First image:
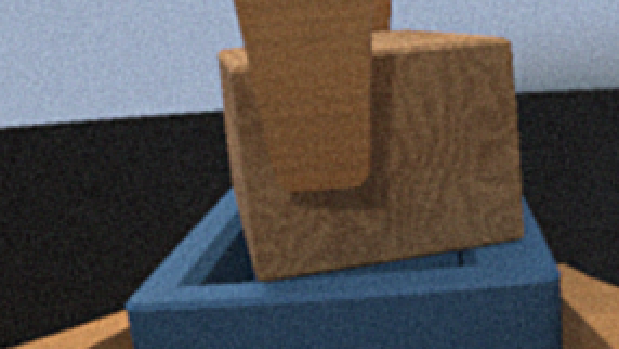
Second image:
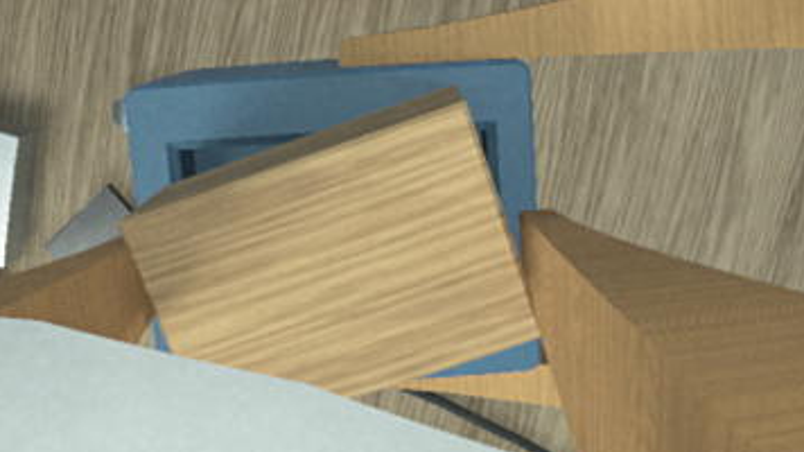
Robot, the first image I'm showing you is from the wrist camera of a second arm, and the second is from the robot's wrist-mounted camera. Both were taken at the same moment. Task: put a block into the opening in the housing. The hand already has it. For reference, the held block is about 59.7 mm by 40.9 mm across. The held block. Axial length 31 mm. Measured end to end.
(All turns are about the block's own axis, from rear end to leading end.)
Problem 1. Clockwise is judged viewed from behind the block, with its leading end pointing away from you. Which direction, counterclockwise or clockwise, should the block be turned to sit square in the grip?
Clockwise
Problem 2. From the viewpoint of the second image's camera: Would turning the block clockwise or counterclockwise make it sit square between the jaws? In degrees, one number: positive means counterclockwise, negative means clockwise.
-16
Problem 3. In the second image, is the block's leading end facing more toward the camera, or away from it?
Away
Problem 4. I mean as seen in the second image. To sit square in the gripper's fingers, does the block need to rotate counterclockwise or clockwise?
Clockwise
